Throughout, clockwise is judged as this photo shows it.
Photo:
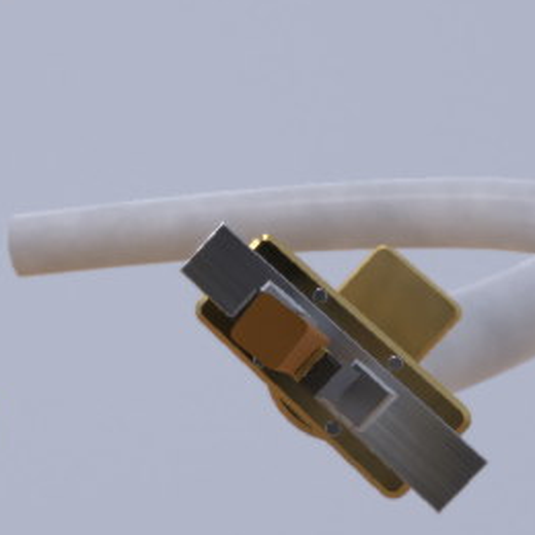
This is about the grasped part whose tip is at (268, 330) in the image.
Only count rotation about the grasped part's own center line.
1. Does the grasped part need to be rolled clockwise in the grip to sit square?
Yes
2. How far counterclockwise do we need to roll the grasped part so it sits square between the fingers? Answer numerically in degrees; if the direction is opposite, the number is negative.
-5
